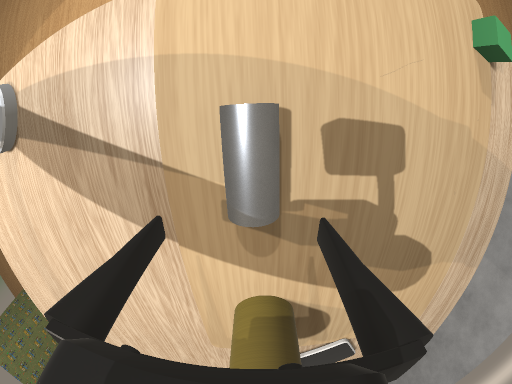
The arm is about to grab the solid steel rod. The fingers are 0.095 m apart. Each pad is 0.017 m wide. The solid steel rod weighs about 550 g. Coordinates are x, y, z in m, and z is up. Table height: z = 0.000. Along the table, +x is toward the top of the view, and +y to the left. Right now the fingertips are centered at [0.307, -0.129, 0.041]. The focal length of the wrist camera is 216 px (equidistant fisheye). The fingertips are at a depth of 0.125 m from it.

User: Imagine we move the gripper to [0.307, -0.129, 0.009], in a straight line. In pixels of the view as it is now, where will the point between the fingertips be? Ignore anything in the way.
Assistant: [242, 205]

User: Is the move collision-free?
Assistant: Yes.
